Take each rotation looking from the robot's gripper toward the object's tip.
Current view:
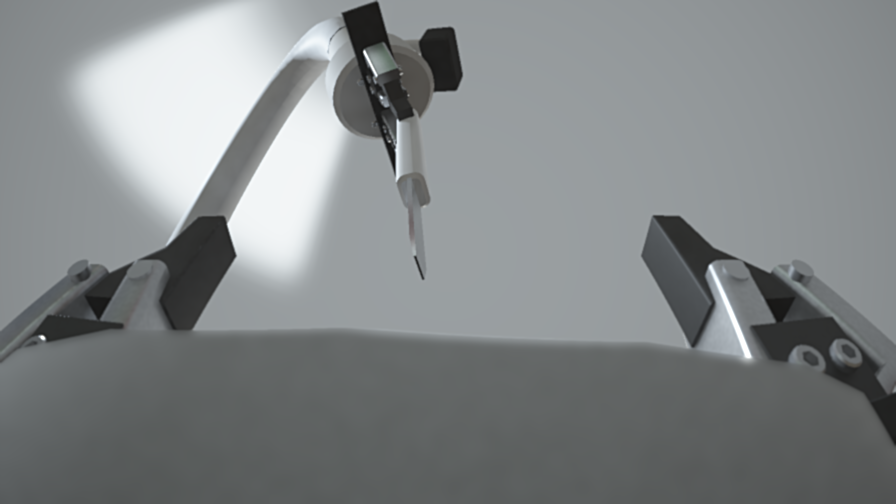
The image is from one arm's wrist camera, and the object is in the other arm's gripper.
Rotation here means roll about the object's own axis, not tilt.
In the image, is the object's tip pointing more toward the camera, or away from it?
toward

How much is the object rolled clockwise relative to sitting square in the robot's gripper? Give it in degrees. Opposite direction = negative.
1
